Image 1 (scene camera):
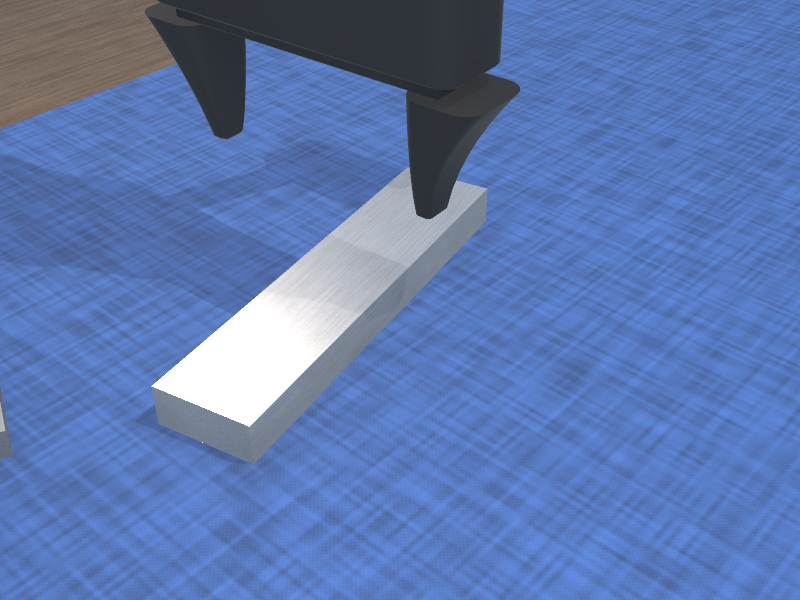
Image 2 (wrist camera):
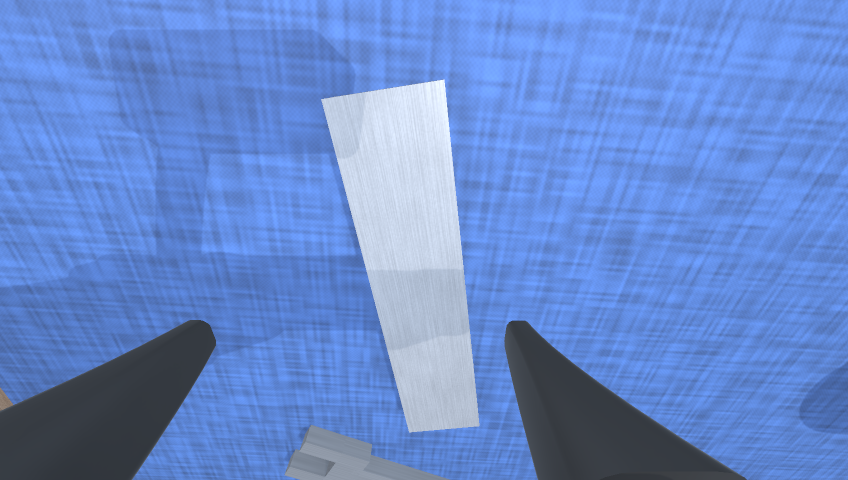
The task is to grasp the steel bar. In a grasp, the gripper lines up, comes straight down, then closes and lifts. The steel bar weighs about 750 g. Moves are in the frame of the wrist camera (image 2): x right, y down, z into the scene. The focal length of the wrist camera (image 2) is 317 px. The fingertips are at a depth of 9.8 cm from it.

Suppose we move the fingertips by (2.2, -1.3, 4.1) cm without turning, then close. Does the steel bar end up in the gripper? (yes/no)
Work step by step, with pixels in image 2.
Open fingertips: (327, 275) and (532, 275)
Their height above the table: 0.3 cm
Way in: clear.
The fingers overlap it by 1.3 cm from their tips.
Width at the pads: 3.8 cm
Once gripped, the pads press on it about 5° from head-on.
Weight: about 750 g
Center of mass: (421, 295), 0.7 cm horizontally from the middle of where it's gripped
The pads can hold that.
Answer: yes

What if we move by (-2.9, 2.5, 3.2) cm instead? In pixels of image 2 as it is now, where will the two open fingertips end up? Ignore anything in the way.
(195, 371) and (414, 371)

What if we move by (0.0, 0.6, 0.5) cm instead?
(223, 346) and (501, 347)

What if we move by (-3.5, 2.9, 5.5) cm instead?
(215, 359) and (402, 359)
